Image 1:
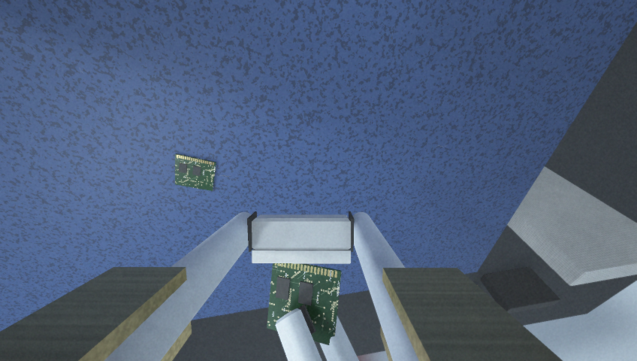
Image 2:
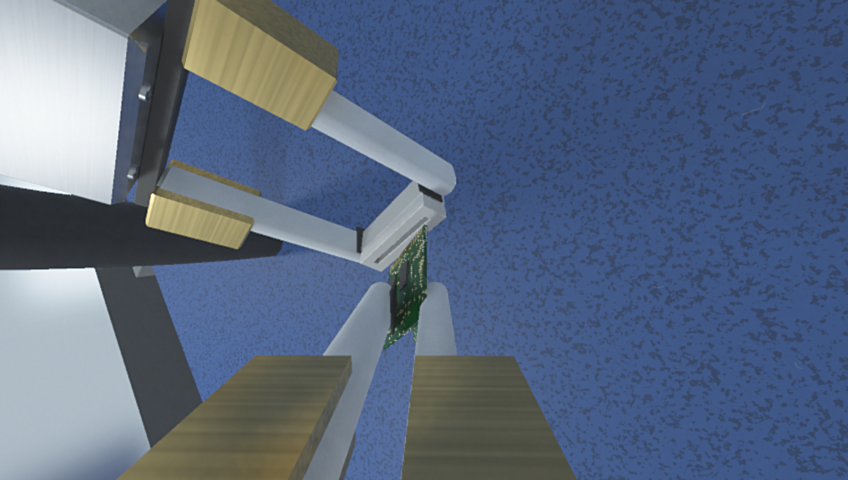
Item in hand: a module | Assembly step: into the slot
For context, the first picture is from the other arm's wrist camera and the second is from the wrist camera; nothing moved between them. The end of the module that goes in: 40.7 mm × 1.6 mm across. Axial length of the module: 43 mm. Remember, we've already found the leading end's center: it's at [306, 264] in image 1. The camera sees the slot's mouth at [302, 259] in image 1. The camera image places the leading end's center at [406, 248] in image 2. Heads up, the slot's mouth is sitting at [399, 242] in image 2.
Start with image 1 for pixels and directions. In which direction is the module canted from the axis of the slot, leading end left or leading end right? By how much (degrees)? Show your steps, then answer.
Leading end at [306, 264]
20 mm back along its center line: [303, 298]
If it were straight, that would be at [306, 298]
The difference has a component of 3.4 px left
At about 1.74 px/mm, that's 3.4 / 1.74 = 2.0 mm
Its back end leans asin(2.0 / 20) = 6° that way, so its leading end points right
Answer: 6° right
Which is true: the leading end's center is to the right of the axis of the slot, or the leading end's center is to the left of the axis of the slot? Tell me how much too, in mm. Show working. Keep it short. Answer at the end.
Leading end at [306, 264], slot at [302, 259]
Gap along the axis ≈ 3.8 mm
Pushed straight in, it lands at [306, 257]
Its miss has a component of 3.8 px right
Scale that way ≈ 1.77 px/mm
Offset = 3.8 / 1.77 = 2.1 mm
Answer: 2.1 mm right
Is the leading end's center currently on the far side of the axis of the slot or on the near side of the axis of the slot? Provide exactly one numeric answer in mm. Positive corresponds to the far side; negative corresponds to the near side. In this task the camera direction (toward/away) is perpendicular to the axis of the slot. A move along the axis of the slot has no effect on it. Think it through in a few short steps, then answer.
Image 1: leading end at [306, 264], slot at [302, 259]
Image 2: leading end at [406, 248], slot at [399, 242]
Let g be the gap along the axis, d the offset away from image 1's camera, and s the offset to the right in image 1
s ≈ 2.2 mm
In image 1 it looks 2.7 mm out along the axis: 0.94 g - 0.35 d = 2.7
In image 2 it looks 3.3 mm across the axis (right is positive): 0.76 d + 0.65 s = 3.3
Solving: g = 3.8 mm, d = 2.5 mm
Answer: +2.5
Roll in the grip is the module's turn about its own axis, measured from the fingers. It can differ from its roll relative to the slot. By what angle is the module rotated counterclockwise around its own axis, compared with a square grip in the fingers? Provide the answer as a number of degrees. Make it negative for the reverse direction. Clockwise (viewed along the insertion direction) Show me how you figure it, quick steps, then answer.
Across its leading end, its midline runs from [273, 257] to [341, 270]
Square in the fingers, that would run from [283, 253] to [333, 277]
So it's rolled about 28° clockwise
Answer: -28
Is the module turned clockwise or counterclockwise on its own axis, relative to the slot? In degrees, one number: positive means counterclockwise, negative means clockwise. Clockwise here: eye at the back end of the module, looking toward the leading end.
+13
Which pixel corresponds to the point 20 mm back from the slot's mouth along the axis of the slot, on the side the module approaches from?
[302, 294]
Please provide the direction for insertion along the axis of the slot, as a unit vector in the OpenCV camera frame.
[0.00, -1.00, -0.03]
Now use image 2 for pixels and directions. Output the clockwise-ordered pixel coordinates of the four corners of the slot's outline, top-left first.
[374, 262], [425, 217], [429, 219], [378, 263]
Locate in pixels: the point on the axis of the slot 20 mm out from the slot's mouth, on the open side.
[399, 276]
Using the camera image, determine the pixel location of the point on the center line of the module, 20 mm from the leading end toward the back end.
[404, 285]
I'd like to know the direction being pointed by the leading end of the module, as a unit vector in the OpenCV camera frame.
[0.01, -0.80, 0.59]
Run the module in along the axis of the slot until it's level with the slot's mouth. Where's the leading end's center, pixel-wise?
[406, 242]
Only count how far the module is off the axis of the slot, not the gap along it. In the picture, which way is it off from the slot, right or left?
right
